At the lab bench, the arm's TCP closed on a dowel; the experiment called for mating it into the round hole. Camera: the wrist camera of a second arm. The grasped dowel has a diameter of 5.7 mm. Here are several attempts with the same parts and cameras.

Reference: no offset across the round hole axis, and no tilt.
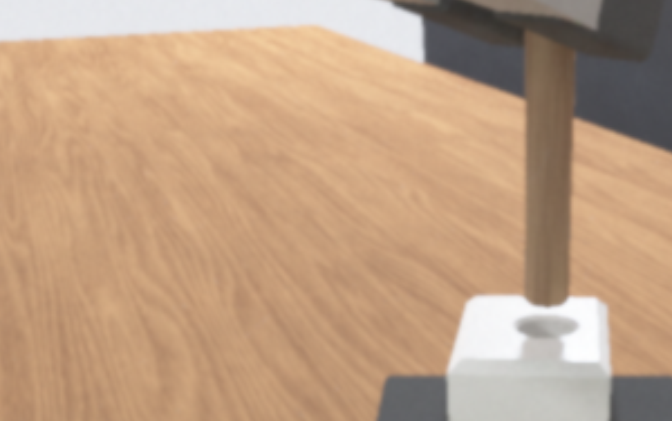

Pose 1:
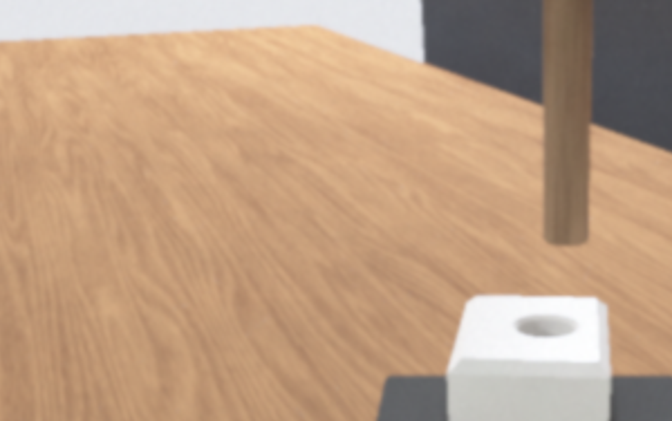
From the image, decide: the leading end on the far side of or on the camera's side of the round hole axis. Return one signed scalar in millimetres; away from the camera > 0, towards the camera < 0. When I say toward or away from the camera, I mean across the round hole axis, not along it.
2.9

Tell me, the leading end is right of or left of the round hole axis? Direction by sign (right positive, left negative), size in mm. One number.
2.3

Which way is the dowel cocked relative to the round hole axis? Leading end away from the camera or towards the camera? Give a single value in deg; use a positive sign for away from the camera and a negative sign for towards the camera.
-3
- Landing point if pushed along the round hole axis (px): (564, 317)
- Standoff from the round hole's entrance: 10.3 mm

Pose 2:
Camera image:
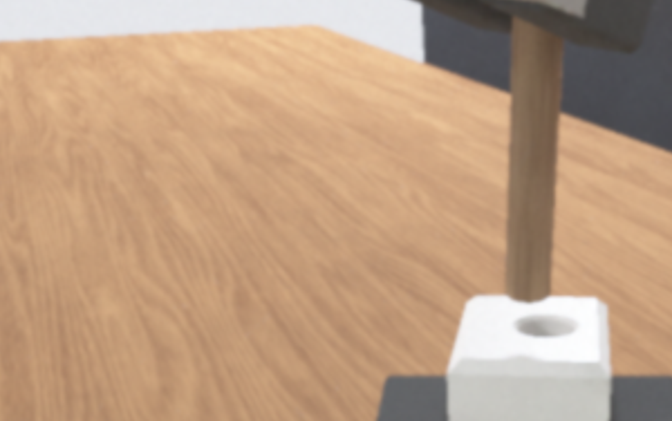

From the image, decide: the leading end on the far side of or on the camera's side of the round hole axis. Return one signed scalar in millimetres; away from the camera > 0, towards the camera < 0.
-3.2

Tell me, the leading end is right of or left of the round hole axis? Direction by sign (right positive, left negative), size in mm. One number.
-2.5

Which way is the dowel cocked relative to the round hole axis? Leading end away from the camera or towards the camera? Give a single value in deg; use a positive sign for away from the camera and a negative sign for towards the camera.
1
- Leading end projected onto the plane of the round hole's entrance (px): (527, 334)
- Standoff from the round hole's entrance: 5.1 mm

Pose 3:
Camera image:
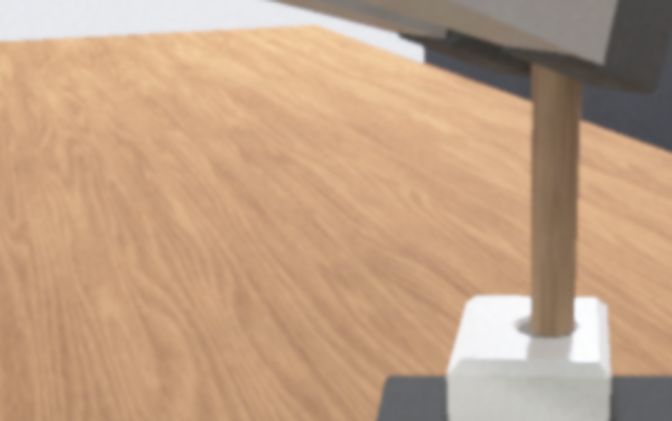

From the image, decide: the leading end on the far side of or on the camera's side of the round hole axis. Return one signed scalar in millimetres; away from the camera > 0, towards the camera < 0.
-1.9

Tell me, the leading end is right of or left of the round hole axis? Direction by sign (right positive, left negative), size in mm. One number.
0.8

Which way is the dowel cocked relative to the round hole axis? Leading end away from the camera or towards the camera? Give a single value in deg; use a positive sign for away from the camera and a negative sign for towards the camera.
0
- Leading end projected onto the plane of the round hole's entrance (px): (552, 331)
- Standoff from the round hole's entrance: 0.1 mm

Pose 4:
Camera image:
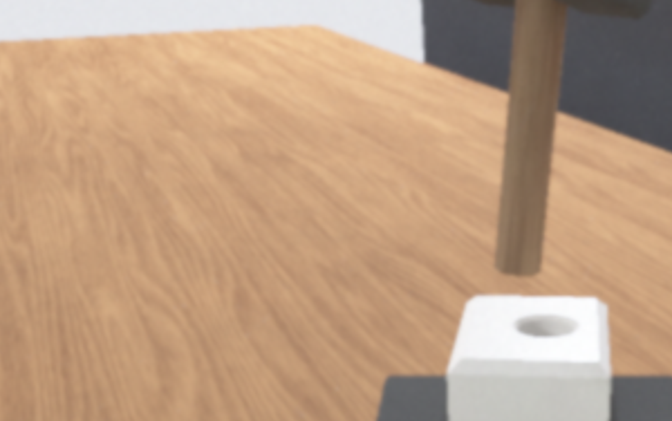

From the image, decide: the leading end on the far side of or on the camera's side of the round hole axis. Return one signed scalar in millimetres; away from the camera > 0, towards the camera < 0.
-4.1

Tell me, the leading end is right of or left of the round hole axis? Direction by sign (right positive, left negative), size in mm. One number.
-3.7

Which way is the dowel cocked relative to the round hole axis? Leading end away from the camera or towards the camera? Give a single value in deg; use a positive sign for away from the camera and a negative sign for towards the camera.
-5
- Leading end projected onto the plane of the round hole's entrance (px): (517, 337)
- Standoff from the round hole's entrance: 8.6 mm

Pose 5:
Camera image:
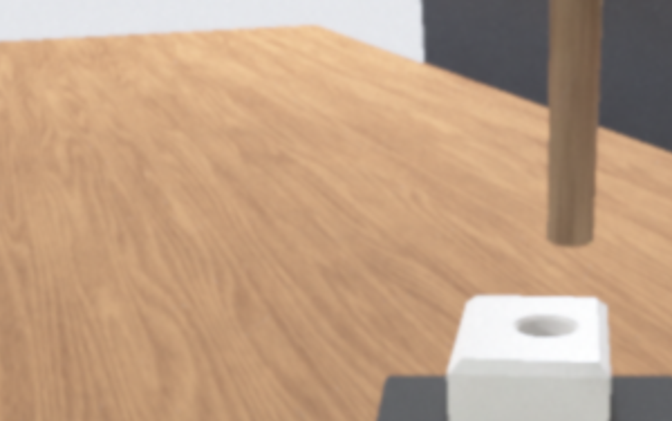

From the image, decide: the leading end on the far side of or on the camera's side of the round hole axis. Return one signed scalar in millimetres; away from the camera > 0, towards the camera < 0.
-2.7

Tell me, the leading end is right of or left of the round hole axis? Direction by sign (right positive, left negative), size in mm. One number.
2.8

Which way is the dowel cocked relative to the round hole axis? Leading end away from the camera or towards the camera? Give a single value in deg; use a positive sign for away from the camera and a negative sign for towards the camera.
0
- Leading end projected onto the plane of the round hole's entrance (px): (567, 333)
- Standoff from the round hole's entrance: 12.1 mm

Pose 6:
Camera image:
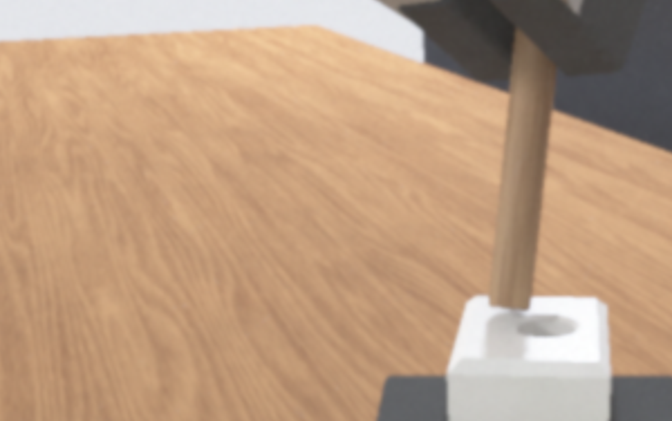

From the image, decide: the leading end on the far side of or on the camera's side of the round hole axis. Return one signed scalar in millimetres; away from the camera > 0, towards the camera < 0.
3.1

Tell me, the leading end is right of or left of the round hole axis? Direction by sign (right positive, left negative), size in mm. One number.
-4.9

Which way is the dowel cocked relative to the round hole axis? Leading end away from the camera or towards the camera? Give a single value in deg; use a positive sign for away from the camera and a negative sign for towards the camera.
-20
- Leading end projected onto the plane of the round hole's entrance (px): (508, 316)
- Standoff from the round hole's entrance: 1.0 mm

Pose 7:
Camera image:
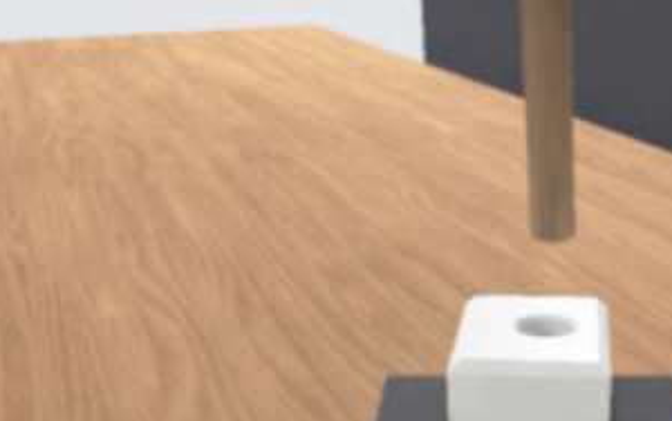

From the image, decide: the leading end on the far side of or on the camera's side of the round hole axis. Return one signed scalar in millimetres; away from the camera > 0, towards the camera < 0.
1.8

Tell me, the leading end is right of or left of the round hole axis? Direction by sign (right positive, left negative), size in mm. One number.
0.7

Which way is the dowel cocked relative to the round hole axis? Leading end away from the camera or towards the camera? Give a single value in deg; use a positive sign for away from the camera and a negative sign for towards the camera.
-3
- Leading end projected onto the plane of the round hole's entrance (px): (551, 320)
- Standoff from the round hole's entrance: 11.2 mm
